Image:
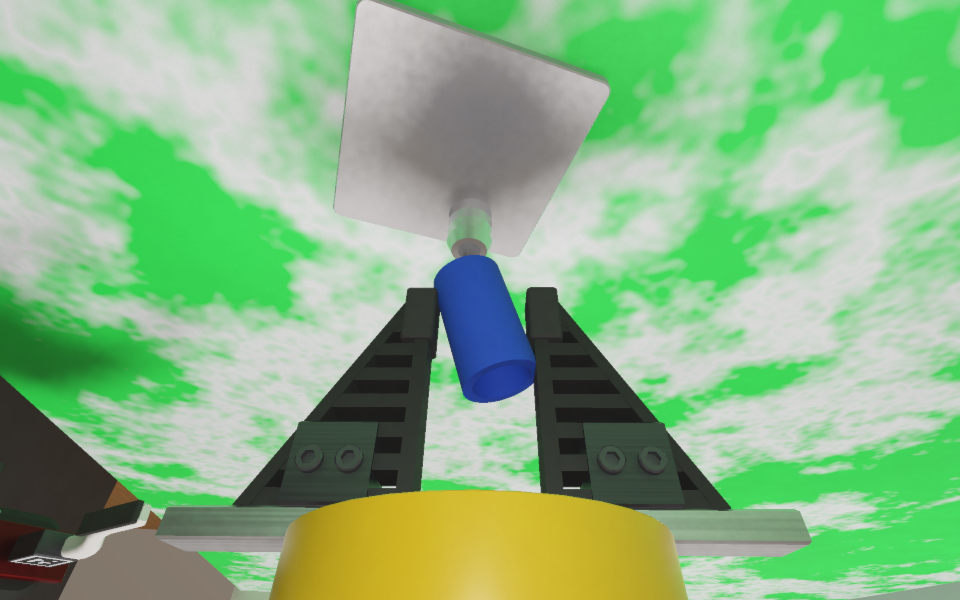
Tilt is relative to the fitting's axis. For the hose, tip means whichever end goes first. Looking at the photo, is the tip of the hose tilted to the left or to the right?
To the left.
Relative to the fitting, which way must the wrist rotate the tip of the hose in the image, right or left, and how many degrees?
Right, 16 degrees
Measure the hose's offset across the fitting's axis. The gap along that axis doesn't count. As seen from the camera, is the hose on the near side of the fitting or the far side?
near
